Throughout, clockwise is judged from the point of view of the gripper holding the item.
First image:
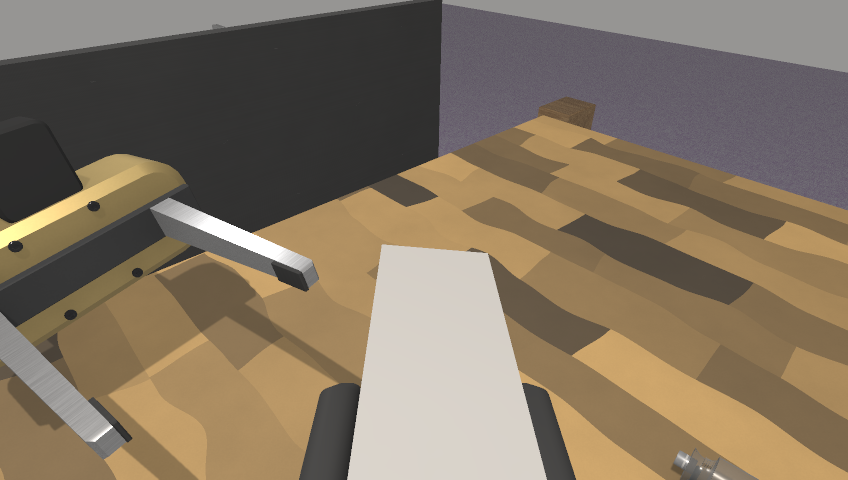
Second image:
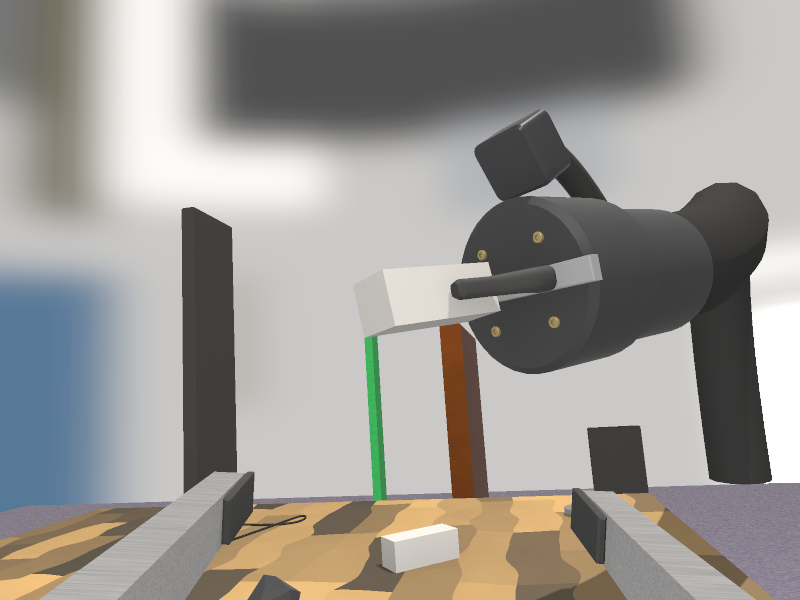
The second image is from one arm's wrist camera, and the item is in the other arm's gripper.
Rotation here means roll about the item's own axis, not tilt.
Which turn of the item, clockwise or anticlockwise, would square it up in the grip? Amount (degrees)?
Anticlockwise, 5 degrees
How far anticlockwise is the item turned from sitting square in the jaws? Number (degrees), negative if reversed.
-5
